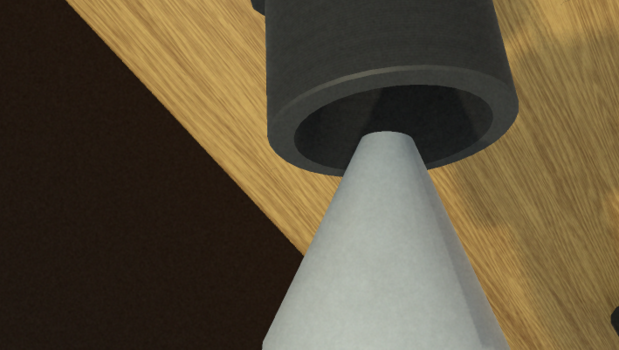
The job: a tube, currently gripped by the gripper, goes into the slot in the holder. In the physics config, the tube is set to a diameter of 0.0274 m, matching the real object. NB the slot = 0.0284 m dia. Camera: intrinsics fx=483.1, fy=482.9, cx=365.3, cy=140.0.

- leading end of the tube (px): (386, 140)
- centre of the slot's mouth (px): (393, 135)
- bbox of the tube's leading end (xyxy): [361, 131, 413, 149]
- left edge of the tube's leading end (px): (361, 141)
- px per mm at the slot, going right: 7.0
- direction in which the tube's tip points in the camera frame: [0.02, -0.94, 0.35]
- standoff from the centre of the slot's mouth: 3 mm
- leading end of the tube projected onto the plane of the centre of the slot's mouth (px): (384, 120)

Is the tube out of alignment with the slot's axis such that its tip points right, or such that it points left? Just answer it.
right

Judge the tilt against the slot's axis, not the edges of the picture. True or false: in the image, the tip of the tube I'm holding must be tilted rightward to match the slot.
False

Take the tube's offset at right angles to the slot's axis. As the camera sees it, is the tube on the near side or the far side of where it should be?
the near side

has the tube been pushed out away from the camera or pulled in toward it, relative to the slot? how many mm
pulled in toward the camera, 5 mm

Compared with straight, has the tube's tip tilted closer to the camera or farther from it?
Closer to the camera.
